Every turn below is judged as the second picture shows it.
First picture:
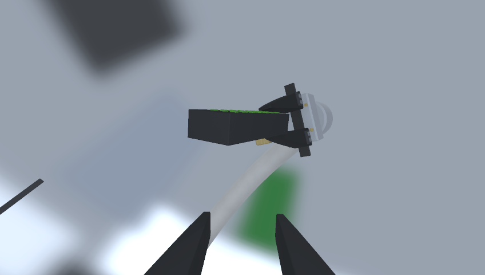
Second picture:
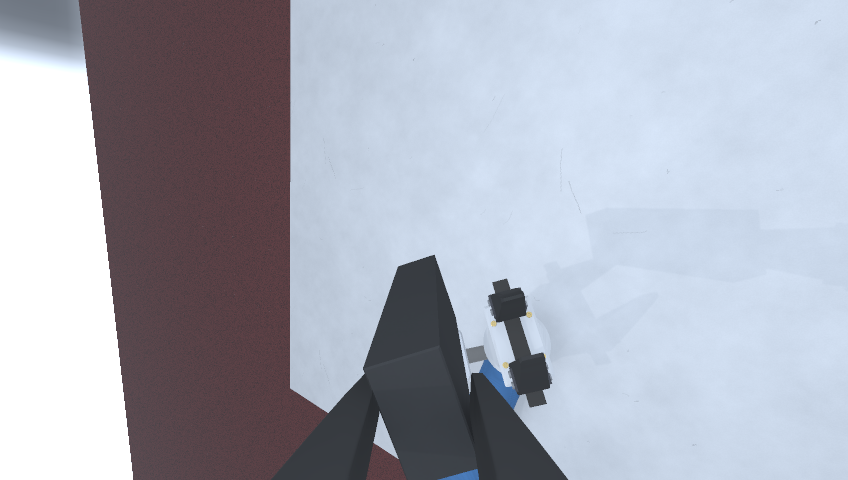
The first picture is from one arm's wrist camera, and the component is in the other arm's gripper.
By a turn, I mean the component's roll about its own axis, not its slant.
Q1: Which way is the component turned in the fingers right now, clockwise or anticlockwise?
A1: anticlockwise

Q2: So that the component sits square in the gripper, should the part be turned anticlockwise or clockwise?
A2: clockwise
